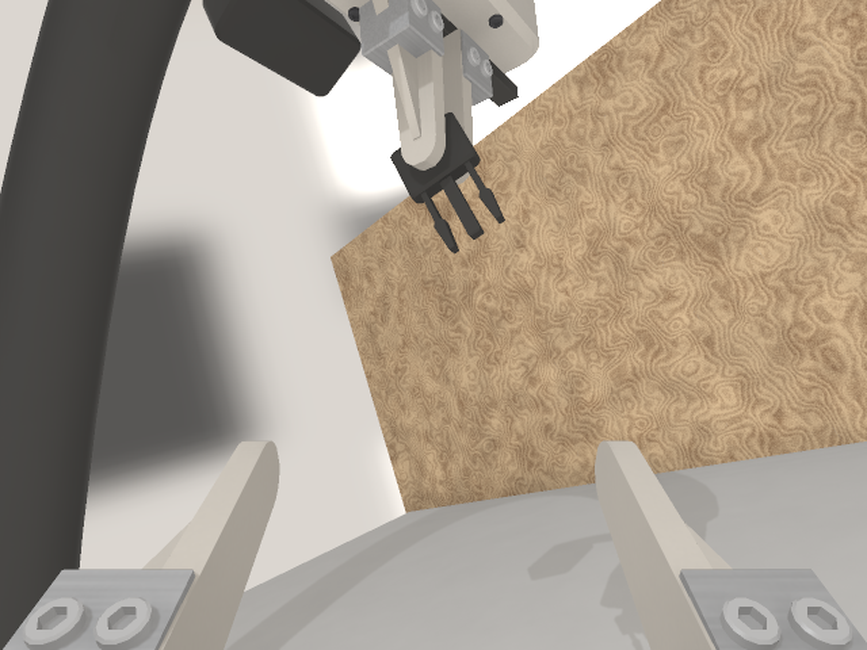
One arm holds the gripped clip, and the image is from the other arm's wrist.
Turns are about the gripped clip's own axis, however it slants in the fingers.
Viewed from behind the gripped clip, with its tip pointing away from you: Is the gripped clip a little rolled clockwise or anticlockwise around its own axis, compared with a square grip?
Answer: anticlockwise
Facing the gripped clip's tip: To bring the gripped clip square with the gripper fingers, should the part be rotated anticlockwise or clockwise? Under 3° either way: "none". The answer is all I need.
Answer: anticlockwise
